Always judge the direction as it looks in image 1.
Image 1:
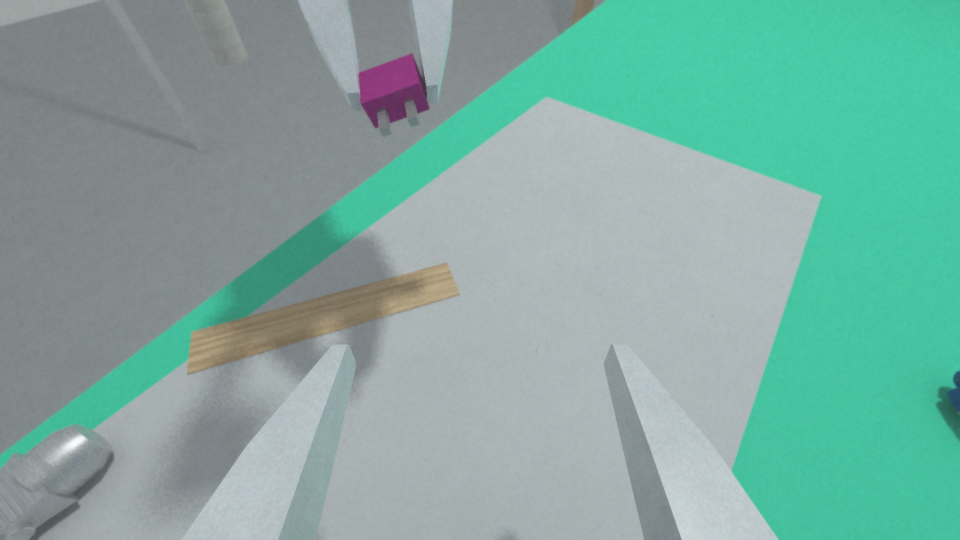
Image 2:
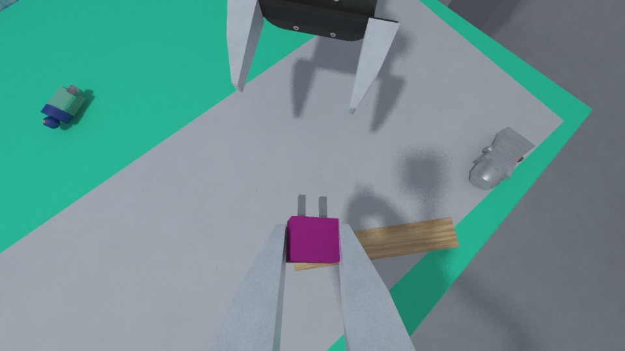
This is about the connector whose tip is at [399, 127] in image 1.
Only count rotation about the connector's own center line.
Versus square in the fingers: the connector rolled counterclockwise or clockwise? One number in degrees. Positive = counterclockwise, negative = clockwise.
15.2
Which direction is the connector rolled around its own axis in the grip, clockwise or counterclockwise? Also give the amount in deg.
counterclockwise, 15.2°
